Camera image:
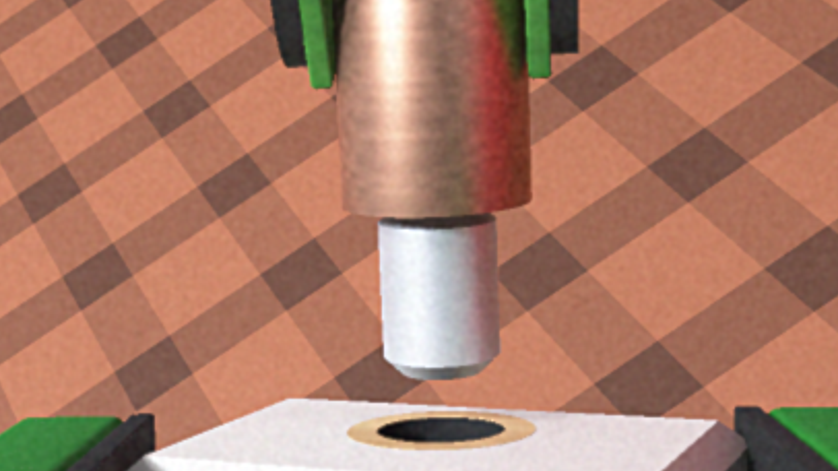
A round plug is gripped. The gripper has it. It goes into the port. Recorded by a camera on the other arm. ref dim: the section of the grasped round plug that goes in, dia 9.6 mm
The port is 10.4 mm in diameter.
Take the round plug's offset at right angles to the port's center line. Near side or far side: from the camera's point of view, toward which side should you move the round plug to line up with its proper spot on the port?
Near side
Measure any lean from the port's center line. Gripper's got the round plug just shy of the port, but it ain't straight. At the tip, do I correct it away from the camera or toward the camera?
Toward
